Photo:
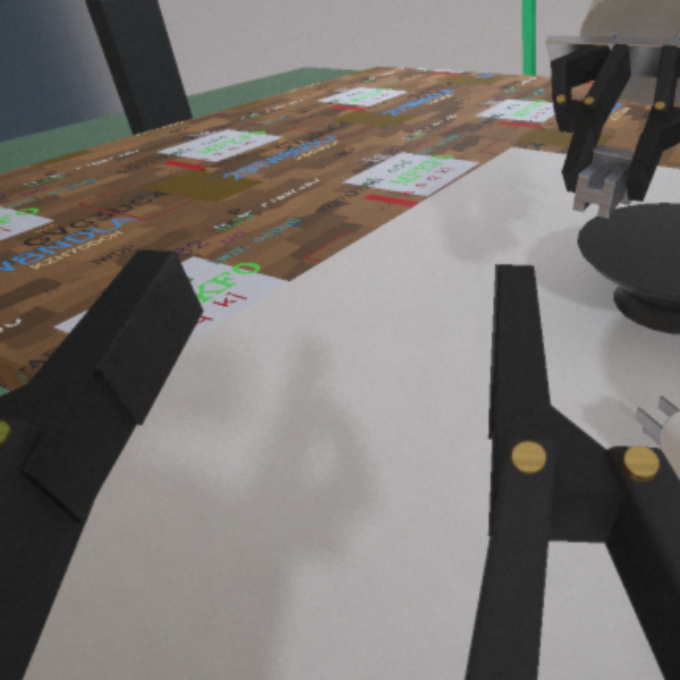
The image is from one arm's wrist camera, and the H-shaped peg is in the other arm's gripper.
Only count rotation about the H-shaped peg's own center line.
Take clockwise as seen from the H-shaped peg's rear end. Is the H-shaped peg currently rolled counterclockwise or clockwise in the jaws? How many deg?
counterclockwise, 6 degrees
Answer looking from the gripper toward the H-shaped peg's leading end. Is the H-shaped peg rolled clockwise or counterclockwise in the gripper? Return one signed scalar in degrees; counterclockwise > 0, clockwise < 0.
+6
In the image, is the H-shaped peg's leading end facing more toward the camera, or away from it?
toward
